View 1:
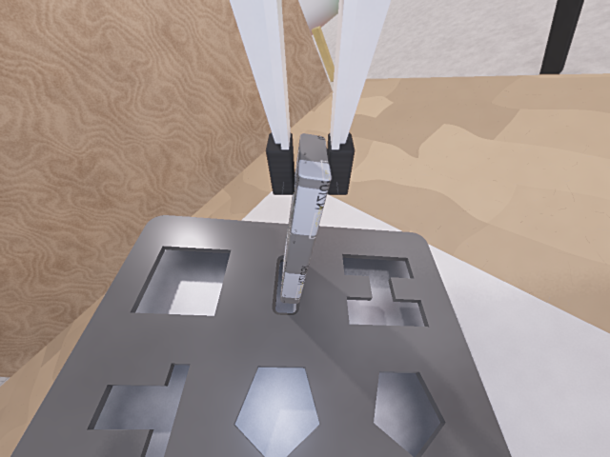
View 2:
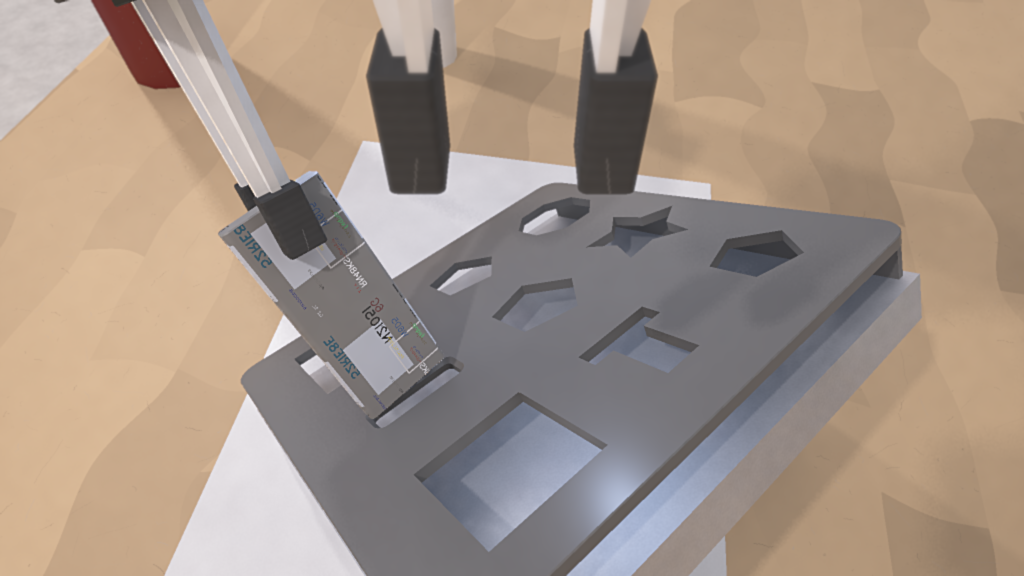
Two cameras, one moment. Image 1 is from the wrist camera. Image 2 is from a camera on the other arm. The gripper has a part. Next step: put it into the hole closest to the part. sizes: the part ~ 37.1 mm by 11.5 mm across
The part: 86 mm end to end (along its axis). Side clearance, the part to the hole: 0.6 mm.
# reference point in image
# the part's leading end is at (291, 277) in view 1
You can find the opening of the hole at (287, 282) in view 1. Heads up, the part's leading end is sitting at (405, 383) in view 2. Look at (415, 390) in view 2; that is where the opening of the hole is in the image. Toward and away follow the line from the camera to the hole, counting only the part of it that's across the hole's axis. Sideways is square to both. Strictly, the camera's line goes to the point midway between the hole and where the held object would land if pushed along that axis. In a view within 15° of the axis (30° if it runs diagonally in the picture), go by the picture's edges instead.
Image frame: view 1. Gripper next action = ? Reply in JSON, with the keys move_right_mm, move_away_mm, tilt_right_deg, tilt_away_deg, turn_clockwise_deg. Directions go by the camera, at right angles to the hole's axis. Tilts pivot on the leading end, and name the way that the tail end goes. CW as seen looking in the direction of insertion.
{"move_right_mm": -2.1, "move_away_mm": -1.8, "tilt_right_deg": -3, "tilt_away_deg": -7, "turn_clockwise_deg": 0}
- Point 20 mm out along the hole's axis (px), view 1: (288, 267)
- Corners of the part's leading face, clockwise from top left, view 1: (284, 255), (299, 256), (298, 303), (280, 302)
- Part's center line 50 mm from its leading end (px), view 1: (301, 220)
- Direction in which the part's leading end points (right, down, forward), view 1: [-0.16, 0.71, 0.69]
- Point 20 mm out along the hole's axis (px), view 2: (394, 350)
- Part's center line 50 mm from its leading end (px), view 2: (331, 285)
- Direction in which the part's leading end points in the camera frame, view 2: [0.45, 0.77, 0.45]
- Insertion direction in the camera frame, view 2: [0.33, 0.83, 0.45]
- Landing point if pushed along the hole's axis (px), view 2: (409, 391)
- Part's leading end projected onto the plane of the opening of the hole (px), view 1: (290, 280)
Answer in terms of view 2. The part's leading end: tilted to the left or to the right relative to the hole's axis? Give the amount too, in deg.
Right, 7°
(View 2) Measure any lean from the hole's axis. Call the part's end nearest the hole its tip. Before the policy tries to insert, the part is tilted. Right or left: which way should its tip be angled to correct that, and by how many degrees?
Left, 7 degrees
